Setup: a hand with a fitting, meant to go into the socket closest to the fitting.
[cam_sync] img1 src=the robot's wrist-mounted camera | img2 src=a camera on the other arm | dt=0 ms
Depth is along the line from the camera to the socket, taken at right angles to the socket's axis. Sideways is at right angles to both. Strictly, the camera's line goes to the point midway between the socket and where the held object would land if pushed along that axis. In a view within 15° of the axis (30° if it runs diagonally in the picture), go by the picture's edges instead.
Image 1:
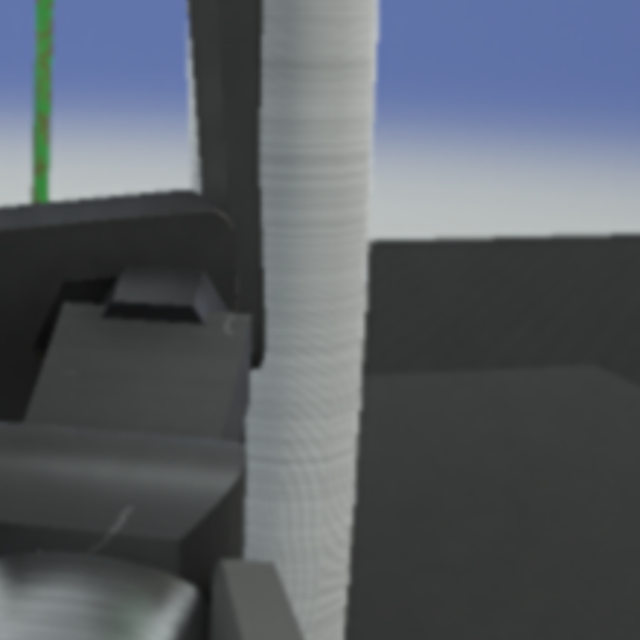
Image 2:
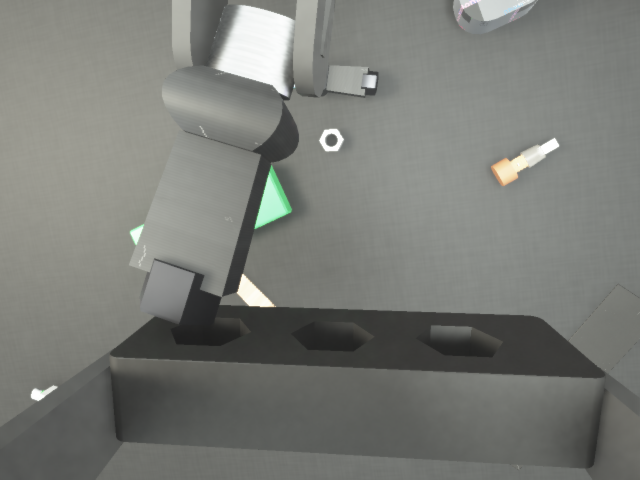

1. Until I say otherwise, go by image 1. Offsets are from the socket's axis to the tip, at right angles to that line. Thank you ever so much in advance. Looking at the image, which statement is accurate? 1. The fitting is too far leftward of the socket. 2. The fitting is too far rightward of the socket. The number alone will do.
2

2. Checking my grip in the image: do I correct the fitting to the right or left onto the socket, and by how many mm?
Left, 7.1 mm

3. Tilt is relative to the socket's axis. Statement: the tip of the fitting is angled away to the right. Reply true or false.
true

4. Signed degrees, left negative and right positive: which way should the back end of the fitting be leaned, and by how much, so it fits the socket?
+19.3°

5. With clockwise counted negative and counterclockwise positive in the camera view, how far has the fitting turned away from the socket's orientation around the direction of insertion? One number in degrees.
-3.9°

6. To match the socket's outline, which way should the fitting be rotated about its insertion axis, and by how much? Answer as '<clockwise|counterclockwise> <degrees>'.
counterclockwise 3.9

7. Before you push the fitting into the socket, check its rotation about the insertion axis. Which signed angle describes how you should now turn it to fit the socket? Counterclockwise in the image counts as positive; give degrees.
+3.9°

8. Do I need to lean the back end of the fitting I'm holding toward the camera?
Yes.
